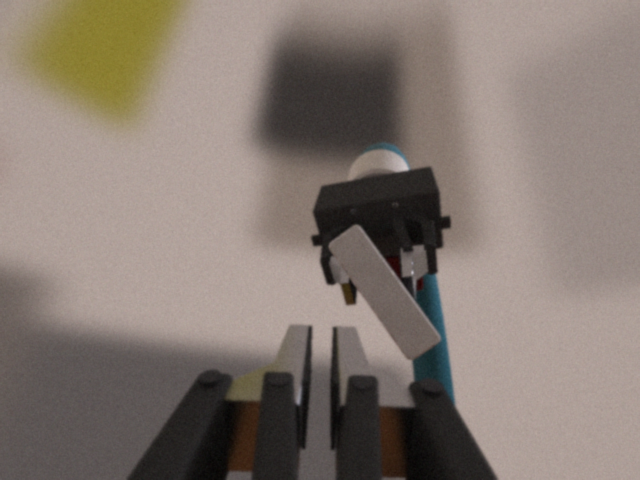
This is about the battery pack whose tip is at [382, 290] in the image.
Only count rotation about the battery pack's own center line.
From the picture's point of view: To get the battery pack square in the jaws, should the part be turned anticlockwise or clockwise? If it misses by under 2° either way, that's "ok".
clockwise
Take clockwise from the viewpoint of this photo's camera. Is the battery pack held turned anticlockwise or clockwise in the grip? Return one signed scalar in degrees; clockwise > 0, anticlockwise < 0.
-29.0
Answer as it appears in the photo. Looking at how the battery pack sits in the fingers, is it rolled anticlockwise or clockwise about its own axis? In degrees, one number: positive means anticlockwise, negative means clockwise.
29.0
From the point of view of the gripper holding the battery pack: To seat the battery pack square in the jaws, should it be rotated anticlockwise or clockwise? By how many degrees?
anticlockwise, 29.0°
